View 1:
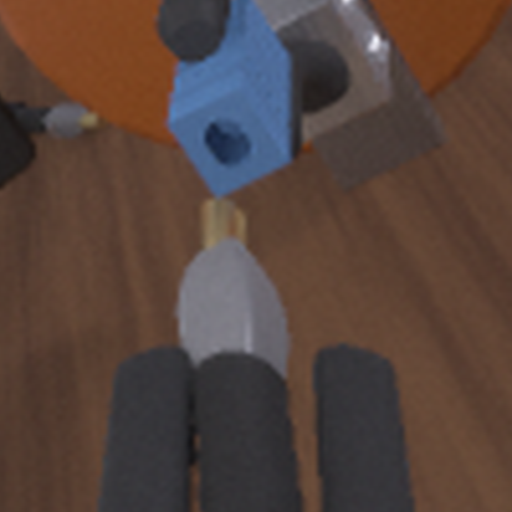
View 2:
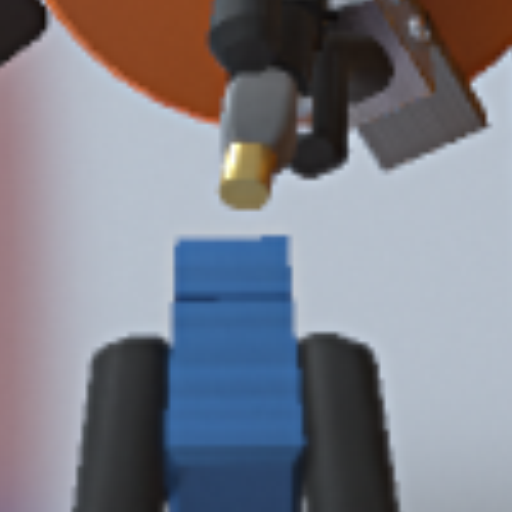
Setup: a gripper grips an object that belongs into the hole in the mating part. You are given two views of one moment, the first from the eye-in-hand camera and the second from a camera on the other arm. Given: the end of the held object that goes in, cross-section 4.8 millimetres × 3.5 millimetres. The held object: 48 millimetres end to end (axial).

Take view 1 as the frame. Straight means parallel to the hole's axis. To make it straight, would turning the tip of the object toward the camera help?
No

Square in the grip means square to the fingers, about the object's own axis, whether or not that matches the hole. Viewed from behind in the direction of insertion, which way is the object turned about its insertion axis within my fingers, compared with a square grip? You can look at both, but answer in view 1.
Anticlockwise

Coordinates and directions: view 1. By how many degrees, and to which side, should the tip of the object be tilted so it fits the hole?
7° to the right

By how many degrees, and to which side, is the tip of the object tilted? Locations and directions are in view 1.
7° to the left

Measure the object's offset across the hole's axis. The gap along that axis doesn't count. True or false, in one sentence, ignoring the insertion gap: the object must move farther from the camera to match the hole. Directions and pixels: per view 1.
False, it must not move farther from the camera.

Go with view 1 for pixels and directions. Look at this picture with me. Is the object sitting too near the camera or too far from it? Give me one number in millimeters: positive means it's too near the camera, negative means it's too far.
-1.3 mm
